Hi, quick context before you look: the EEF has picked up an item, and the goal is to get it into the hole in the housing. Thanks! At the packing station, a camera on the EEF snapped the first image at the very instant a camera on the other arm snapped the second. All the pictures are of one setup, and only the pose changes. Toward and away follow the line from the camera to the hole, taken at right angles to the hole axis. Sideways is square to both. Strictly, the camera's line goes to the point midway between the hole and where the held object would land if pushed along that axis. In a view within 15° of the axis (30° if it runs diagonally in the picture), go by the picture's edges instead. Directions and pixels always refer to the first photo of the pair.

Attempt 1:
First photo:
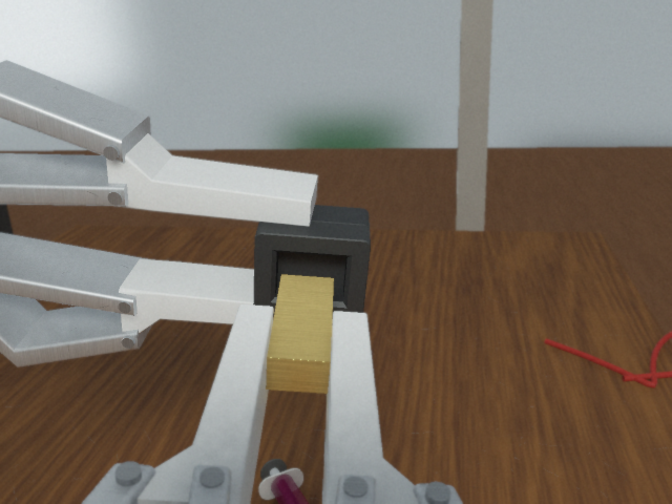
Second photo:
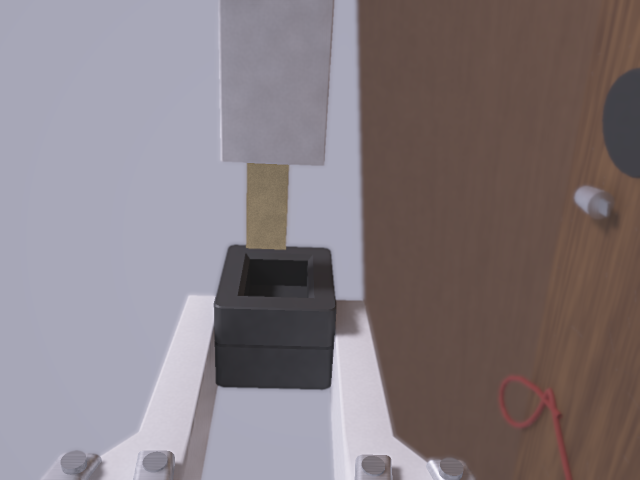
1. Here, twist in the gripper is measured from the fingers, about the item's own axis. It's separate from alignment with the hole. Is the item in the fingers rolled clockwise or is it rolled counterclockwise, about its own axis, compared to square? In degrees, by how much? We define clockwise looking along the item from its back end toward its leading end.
0.0 degrees
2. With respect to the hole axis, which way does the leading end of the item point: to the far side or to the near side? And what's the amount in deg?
Near side, 0.3 degrees
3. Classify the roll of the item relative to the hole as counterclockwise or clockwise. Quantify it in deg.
0.0 degrees
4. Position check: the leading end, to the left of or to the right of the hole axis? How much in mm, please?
Left, 0.8 mm
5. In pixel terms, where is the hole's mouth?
(310, 279)
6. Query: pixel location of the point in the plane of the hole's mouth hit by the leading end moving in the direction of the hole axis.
(308, 271)

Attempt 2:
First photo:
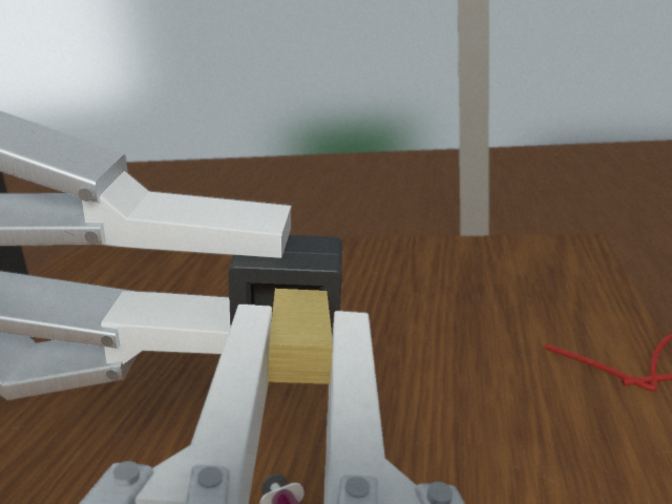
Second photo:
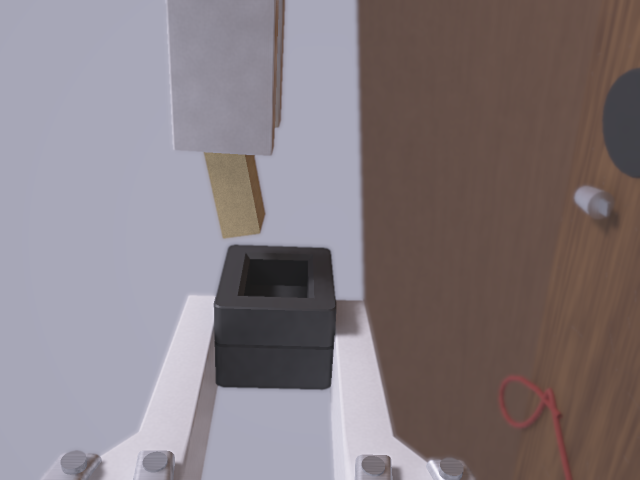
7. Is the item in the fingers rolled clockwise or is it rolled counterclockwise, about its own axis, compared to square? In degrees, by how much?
Counterclockwise, 0.3 degrees
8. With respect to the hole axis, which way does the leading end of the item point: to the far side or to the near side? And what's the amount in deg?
Far side, 11.5 degrees
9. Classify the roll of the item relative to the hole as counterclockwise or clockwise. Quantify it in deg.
Clockwise, 2.0 degrees
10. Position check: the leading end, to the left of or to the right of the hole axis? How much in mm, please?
Right, 4.7 mm
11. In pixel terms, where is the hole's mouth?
(284, 309)
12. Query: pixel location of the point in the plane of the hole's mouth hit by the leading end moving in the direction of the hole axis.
(302, 286)

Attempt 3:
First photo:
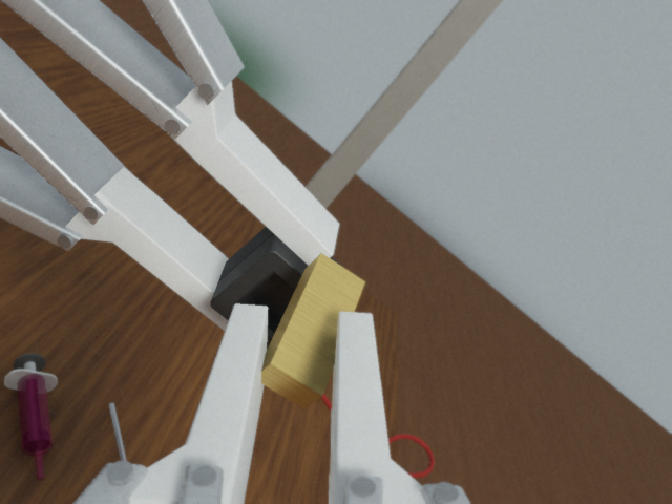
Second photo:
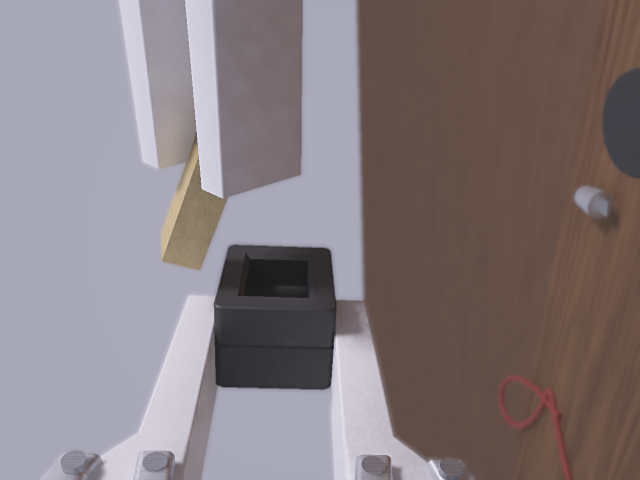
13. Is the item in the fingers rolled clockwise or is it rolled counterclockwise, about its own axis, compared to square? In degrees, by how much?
Clockwise, 27.4 degrees
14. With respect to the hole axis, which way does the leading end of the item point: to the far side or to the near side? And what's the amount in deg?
Near side, 16.2 degrees
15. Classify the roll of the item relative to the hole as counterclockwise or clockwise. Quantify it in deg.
Counterclockwise, 11.6 degrees
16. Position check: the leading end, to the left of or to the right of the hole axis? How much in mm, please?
Right, 14.5 mm
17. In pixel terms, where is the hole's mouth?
(281, 312)
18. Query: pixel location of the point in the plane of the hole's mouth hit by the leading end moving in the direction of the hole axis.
(336, 263)

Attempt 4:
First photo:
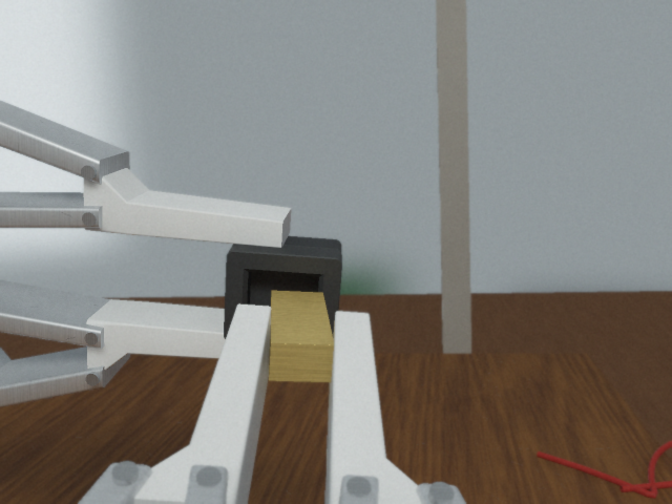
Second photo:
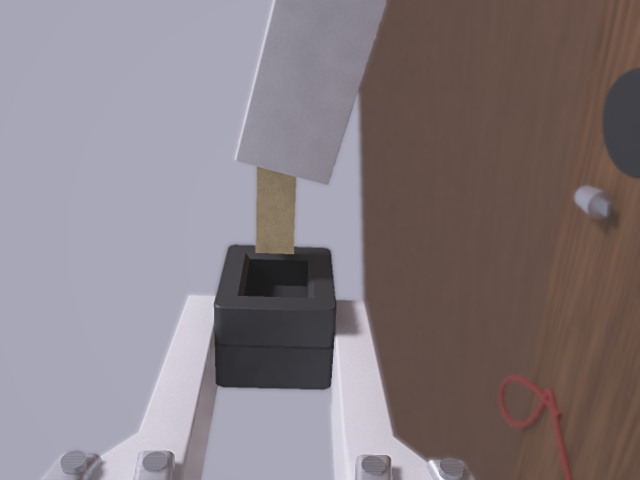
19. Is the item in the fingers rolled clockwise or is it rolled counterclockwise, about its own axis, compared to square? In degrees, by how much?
0.0 degrees
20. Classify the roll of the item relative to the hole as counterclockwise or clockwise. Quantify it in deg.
0.0 degrees
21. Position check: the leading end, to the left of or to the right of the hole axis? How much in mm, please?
Right, 4.8 mm
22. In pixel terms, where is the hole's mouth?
(282, 301)
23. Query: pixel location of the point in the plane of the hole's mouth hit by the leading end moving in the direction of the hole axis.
(297, 299)

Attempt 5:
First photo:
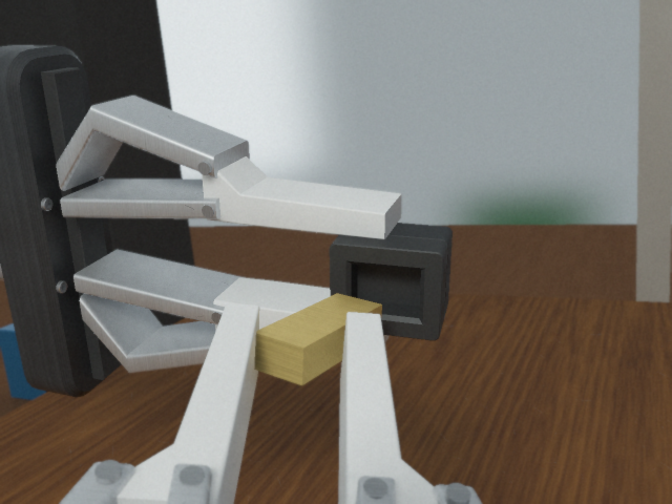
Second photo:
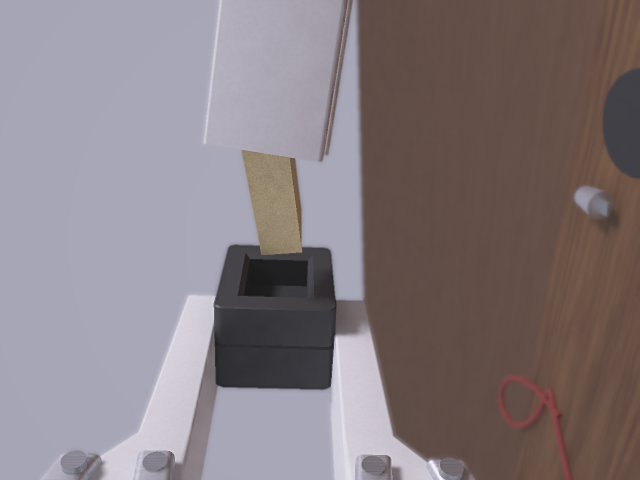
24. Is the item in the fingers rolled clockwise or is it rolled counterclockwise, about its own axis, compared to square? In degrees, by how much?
Counterclockwise, 1.7 degrees
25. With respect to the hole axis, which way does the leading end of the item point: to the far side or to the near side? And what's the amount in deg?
Far side, 0.4 degrees
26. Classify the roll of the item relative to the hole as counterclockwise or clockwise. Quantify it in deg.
Clockwise, 0.6 degrees
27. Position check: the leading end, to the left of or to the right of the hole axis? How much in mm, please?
Left, 4.2 mm
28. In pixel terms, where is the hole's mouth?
(384, 292)
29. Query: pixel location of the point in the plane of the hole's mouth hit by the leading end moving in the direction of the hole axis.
(368, 294)
